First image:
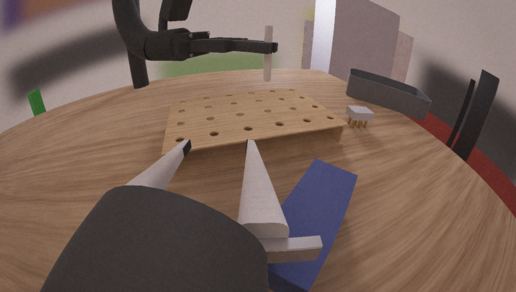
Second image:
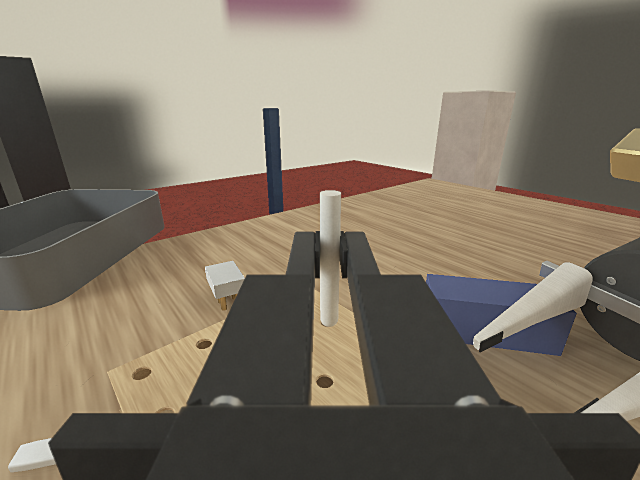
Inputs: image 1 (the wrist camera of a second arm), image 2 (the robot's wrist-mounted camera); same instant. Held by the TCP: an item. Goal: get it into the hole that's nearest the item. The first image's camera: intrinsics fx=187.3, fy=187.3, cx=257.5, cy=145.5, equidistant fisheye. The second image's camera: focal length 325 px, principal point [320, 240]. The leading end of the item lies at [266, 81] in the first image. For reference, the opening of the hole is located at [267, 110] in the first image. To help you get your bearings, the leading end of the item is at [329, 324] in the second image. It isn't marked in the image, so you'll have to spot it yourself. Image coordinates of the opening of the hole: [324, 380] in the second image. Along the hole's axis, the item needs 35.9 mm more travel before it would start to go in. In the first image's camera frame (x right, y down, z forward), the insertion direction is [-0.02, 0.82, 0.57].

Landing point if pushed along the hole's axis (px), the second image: [328, 383]
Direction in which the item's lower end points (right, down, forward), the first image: [-0.02, 0.82, 0.57]
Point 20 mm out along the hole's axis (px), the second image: [325, 349]

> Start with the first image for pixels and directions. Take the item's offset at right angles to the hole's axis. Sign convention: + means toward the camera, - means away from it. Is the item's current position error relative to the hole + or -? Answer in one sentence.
The error is +.

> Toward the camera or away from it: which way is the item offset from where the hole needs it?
Toward
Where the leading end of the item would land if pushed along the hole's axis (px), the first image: [265, 111]
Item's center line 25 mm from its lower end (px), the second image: [329, 276]
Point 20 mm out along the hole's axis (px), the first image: [268, 95]
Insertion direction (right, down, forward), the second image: [0.00, 0.92, 0.39]
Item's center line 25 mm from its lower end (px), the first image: [267, 59]

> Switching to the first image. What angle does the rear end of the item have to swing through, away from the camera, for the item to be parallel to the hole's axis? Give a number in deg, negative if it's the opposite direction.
0
